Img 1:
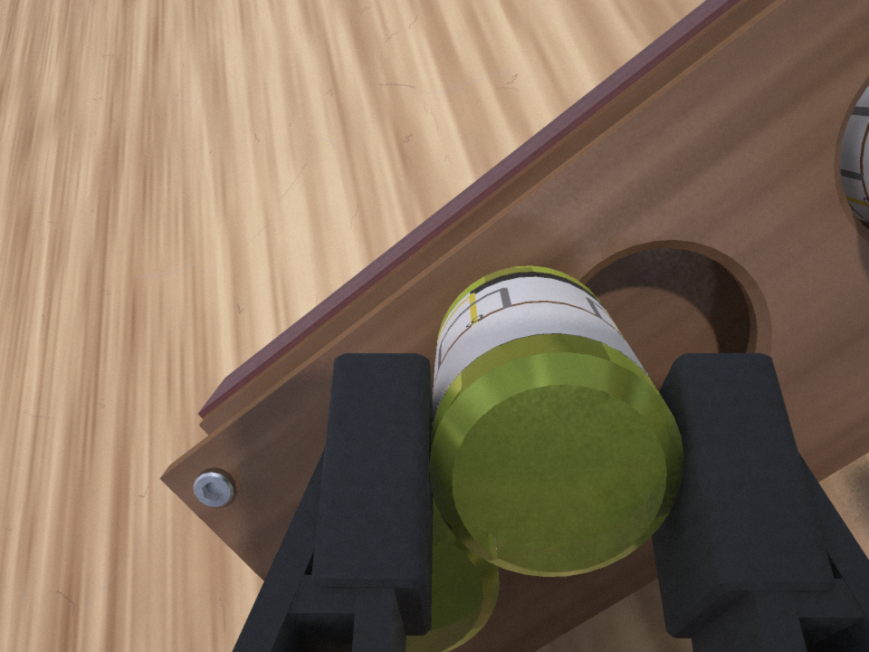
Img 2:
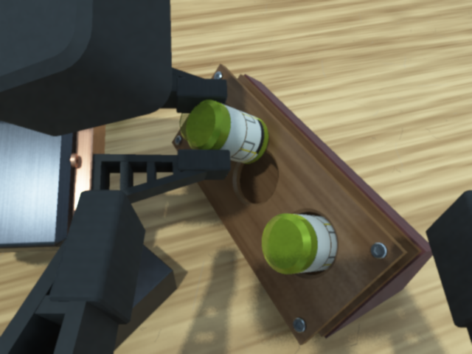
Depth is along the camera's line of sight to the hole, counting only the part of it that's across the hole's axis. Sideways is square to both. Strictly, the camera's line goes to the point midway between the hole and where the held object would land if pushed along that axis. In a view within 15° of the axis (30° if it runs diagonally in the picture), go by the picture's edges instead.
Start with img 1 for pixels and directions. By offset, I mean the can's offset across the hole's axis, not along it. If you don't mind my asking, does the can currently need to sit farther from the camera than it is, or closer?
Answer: farther

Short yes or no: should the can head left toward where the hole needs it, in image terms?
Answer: No
